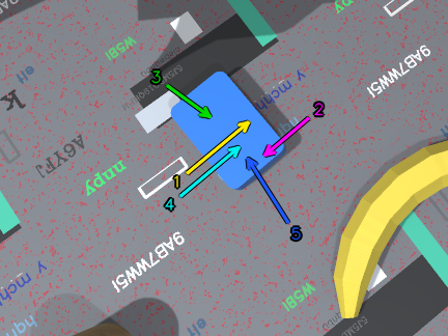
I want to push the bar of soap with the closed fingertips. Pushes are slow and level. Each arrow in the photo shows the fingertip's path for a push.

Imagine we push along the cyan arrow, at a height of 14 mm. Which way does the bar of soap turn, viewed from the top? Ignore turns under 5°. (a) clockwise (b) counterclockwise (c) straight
b
